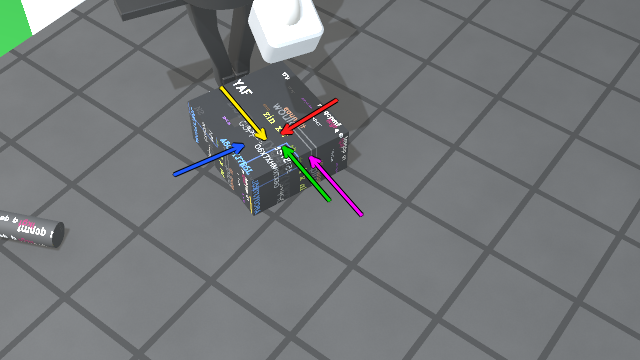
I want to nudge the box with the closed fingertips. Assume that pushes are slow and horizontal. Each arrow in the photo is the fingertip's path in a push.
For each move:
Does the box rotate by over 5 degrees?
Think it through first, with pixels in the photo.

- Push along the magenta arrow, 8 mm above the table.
Center of mass: (268, 135)
Path: (361, 214) to (311, 157)
Looking along the push, its line passes 17 mm right of the center of mass.
Pushing on the right turns it counterclockwise.
Answer: Yes
